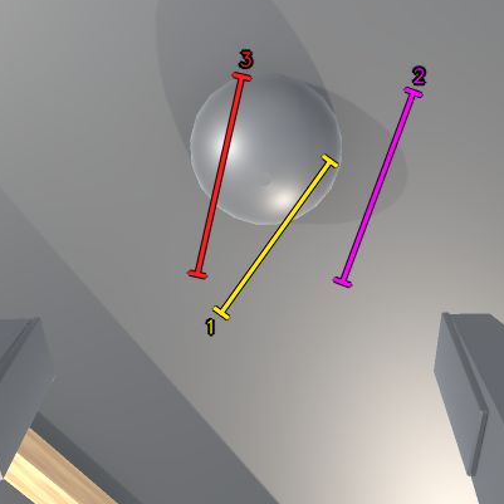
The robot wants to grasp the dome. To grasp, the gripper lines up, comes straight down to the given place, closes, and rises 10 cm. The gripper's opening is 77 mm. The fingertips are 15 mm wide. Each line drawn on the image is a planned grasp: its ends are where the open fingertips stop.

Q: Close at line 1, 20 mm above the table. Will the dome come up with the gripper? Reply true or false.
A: false
